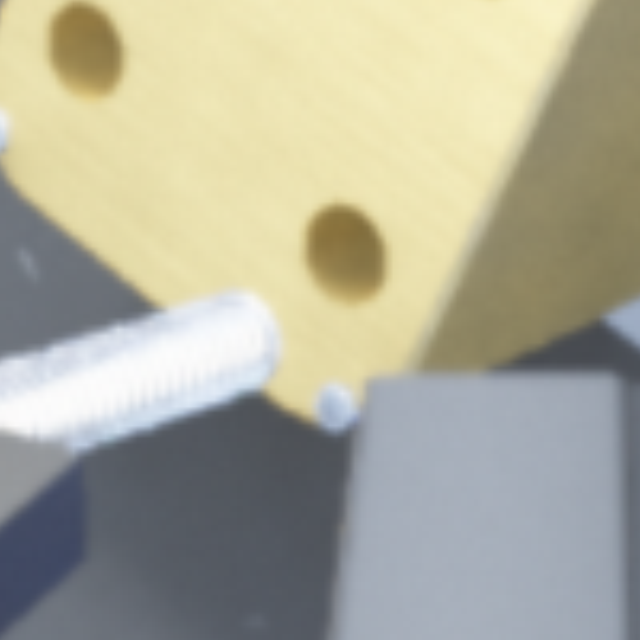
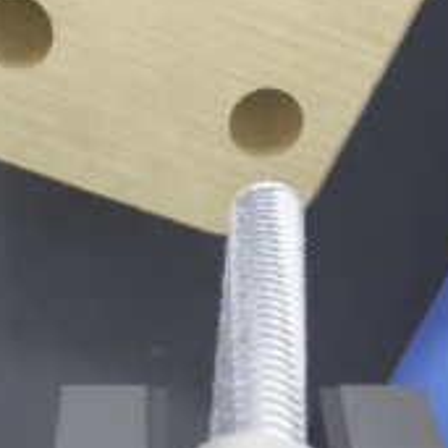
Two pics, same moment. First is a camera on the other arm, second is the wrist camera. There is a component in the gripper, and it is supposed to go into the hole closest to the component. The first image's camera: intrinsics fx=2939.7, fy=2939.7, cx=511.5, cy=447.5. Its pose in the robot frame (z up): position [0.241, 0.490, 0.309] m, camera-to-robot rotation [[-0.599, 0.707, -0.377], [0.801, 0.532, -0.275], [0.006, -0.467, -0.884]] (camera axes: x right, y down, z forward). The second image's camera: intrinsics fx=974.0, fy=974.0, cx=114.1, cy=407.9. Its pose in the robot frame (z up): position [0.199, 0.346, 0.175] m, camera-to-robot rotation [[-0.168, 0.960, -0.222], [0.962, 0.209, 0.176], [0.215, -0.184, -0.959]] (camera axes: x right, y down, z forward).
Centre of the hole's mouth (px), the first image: (345, 254)
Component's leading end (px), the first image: (244, 339)
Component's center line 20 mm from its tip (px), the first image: (104, 386)
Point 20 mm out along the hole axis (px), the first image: (224, 299)
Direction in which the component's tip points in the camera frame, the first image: [0.59, -0.25, 0.77]
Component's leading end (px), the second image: (266, 212)
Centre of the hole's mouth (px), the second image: (266, 123)
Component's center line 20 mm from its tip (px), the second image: (263, 295)
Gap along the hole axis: 1.62 cm
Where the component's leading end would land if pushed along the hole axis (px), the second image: (263, 156)
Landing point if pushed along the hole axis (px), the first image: (340, 301)
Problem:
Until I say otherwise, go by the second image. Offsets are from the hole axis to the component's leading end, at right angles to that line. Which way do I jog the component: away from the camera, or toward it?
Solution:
toward
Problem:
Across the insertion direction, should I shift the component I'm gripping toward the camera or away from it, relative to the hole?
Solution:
I should shift it toward the camera.
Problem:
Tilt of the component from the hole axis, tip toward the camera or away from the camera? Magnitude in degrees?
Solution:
1° away
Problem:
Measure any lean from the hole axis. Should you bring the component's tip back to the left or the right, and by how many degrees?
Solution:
The left, 3°
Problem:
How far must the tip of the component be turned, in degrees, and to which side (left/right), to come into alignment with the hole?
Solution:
3 degrees, left
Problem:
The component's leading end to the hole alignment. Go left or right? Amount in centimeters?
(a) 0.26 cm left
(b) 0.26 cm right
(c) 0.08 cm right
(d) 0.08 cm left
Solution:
c
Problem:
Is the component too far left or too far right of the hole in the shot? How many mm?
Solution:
Left, 0.8 mm
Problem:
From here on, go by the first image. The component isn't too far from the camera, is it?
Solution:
Yes, it is.
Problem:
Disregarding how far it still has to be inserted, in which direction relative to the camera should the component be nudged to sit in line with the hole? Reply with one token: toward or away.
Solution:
toward
